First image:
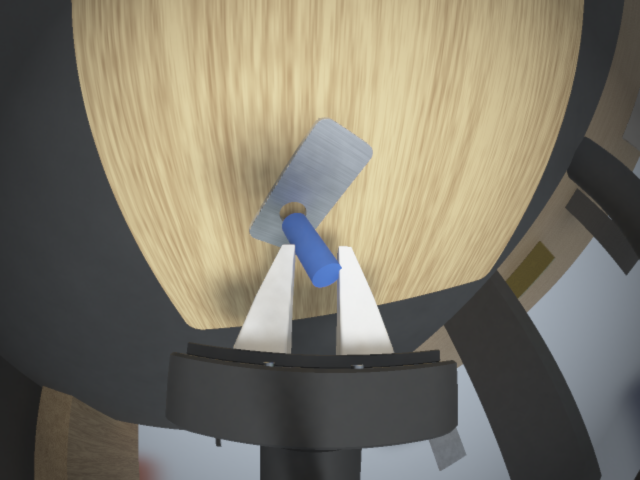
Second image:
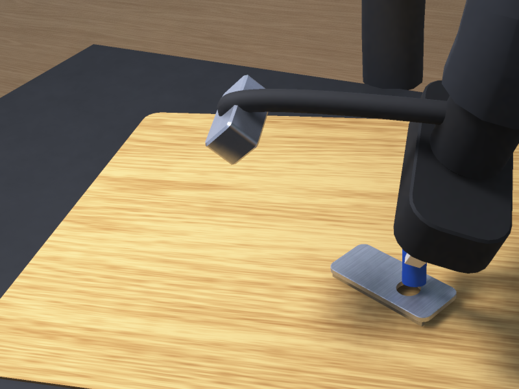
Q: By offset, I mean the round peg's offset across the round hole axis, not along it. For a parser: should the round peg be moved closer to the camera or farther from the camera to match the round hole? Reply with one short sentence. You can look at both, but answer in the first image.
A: It should be moved closer to the camera.
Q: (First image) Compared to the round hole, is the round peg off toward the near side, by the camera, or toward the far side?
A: Toward the far side, 3.8 mm.
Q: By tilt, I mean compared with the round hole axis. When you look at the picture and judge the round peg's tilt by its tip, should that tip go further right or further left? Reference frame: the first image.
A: The tip should go further right.
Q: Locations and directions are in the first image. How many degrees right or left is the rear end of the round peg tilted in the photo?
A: 13° right.
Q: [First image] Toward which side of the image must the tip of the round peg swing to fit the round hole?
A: Right
